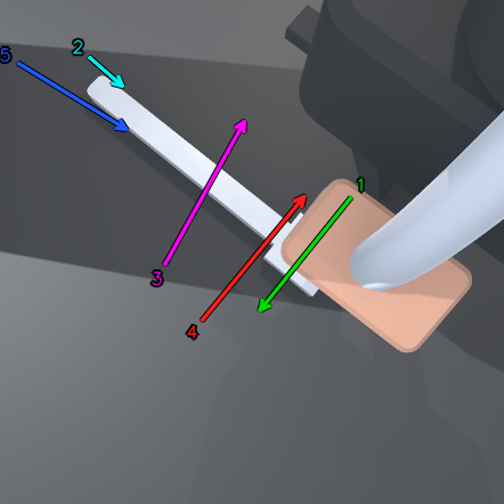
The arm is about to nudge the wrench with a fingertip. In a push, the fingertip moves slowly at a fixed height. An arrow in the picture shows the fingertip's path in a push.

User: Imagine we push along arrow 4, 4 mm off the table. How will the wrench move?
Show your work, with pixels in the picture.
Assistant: The push goes from (202, 320) to (304, 196).
In the picture, it goes mostly up.
The center of mass is at (218, 185).
The push's line passes right of the center of mass.
Pushing up, right of the center of mass, turns it counterclockwise.
Answer: It slides, and turns counterclockwise by about 25° (seen from above).
